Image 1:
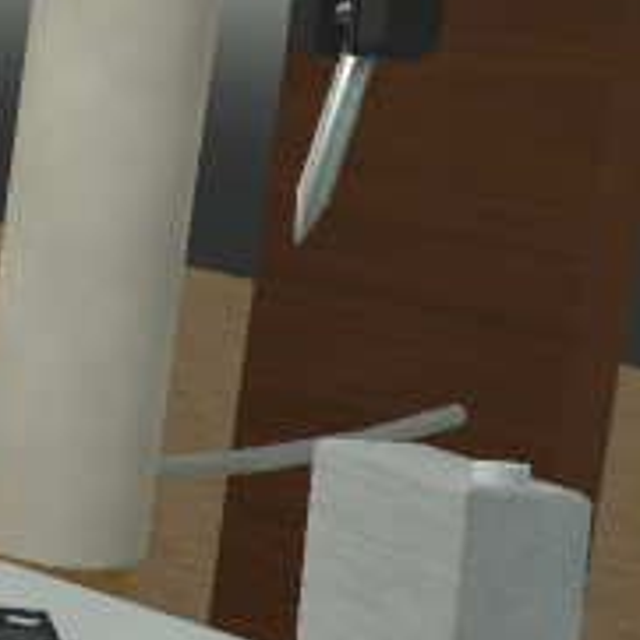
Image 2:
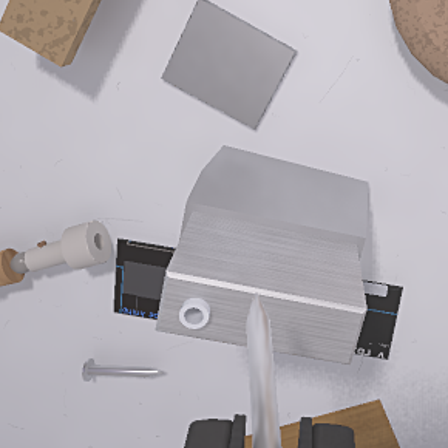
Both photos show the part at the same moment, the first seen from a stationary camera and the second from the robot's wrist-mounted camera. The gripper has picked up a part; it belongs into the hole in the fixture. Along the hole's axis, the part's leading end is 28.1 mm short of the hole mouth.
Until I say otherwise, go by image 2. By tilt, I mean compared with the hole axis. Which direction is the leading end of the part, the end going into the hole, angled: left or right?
left
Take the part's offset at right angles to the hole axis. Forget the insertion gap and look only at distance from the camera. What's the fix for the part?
Move it away from the camera.
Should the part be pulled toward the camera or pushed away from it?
pushed
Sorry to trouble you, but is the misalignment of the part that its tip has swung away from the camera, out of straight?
No
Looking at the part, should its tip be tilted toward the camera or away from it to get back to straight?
away
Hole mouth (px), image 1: [502, 464]
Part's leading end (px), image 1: [297, 242]
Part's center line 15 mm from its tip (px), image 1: [329, 145]
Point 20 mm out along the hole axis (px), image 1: [516, 321]
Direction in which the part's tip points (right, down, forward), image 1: [-0.34, 0.92, -0.21]
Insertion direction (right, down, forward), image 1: [-0.08, 1.00, 0.04]
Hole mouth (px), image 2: [193, 316]
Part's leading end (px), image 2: [256, 293]
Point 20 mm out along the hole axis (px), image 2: [177, 367]
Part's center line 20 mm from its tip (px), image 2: [262, 385]
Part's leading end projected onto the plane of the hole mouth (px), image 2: [265, 231]
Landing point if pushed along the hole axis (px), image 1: [279, 439]
